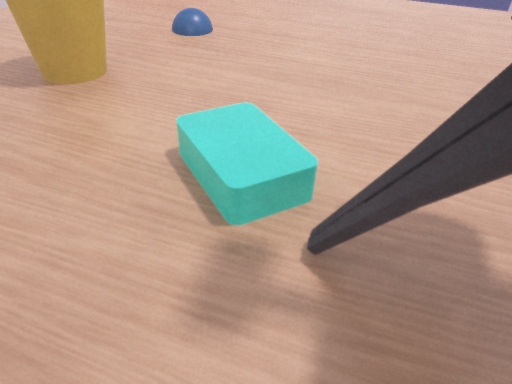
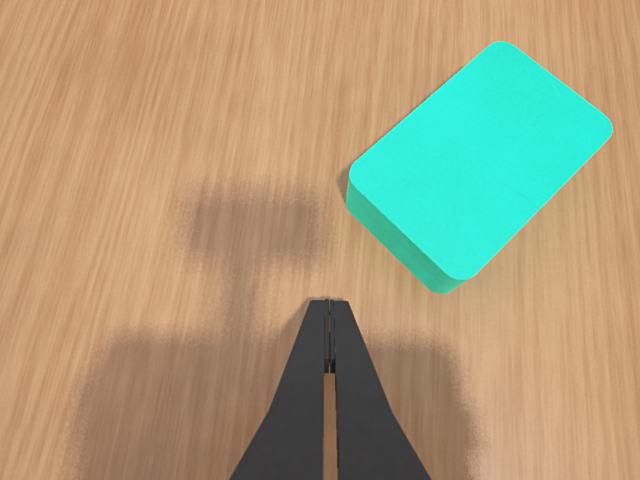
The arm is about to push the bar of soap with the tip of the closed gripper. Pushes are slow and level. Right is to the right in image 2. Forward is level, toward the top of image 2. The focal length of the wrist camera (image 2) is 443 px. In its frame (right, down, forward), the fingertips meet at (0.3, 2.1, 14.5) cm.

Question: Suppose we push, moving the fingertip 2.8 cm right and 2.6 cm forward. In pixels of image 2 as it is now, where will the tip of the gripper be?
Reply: (409, 229)

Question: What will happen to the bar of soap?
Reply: It slides along with almost no turn.
